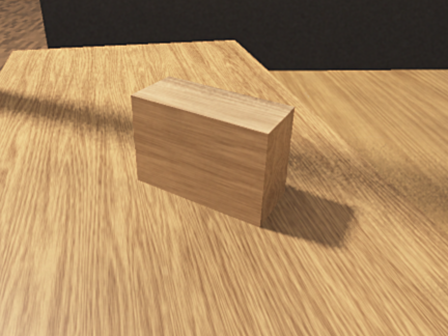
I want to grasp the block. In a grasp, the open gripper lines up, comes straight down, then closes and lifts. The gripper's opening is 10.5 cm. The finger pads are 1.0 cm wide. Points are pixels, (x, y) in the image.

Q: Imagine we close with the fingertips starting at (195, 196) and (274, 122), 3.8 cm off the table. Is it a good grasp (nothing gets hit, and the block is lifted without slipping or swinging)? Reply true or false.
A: true
